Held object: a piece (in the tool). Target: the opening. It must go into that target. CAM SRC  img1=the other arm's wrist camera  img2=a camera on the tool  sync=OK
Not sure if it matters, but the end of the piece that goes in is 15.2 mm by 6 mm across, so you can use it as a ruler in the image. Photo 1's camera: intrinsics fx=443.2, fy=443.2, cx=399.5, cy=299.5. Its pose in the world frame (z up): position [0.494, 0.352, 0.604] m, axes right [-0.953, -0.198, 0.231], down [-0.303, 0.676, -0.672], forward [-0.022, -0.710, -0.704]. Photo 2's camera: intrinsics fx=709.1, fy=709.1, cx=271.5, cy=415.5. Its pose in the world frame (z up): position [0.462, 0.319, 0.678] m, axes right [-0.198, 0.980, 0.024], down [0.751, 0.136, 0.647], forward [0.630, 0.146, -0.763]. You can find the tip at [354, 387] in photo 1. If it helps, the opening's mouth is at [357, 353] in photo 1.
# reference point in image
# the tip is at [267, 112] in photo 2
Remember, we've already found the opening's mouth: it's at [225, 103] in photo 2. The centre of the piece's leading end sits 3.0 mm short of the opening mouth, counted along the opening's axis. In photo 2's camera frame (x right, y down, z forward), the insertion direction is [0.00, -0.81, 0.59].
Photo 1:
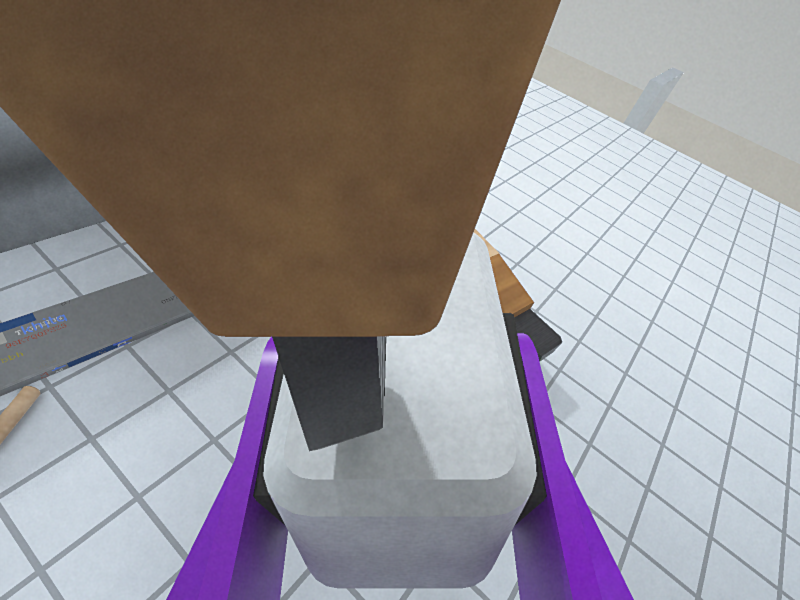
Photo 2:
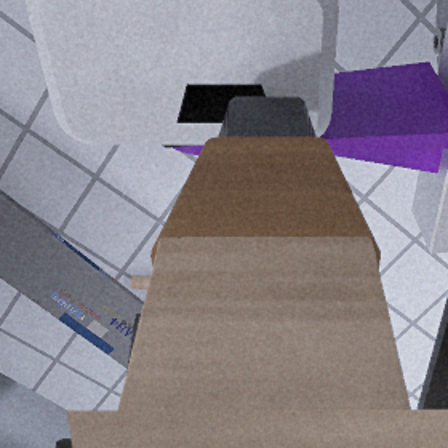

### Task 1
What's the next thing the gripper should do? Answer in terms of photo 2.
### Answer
Move the piece 6.4 mm left and 0.8 mm to the far side. Then guide it straight in.
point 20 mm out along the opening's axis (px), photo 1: [340, 198]
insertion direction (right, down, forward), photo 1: [0.00, 0.71, 0.70]
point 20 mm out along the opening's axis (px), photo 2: [218, 183]
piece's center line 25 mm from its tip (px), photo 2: [266, 219]
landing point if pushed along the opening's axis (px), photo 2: [267, 101]
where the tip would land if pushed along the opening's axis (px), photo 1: [356, 403]
